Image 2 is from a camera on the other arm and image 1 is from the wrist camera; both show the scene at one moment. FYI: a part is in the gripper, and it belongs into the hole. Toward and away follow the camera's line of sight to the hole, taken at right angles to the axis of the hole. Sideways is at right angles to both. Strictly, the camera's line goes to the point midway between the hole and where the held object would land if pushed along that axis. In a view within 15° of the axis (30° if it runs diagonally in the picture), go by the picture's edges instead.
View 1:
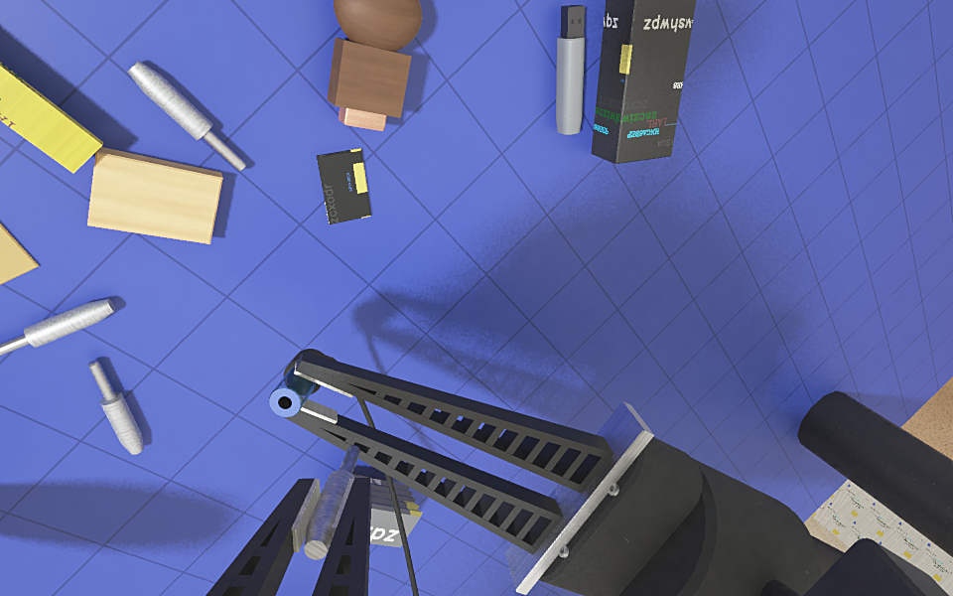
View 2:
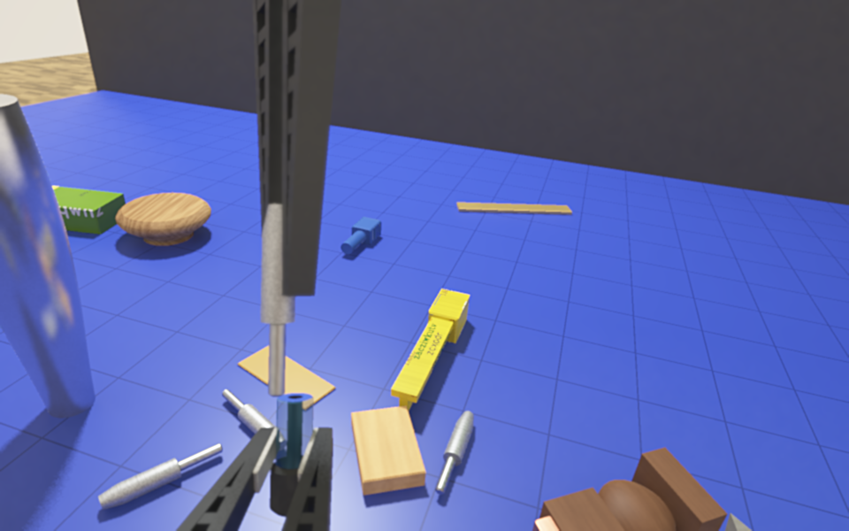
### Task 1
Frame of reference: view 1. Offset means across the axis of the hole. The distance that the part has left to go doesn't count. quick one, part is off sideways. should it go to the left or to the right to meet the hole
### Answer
to the left

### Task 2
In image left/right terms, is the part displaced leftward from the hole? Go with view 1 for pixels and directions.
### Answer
No
